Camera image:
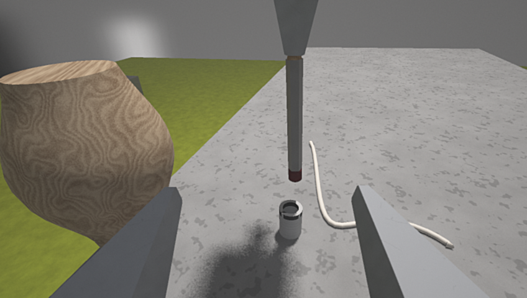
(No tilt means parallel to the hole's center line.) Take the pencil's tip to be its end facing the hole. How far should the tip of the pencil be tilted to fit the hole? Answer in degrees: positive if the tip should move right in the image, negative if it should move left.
-2°
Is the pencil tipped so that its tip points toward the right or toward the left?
Its tip points toward the right.
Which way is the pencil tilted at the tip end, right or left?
Right
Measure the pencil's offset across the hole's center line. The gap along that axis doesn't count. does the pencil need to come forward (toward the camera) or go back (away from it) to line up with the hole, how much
forward, 2.7 mm
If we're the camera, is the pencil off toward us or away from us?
away from us
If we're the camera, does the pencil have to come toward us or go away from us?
toward us
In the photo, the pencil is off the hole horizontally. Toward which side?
The right side
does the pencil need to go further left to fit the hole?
yes
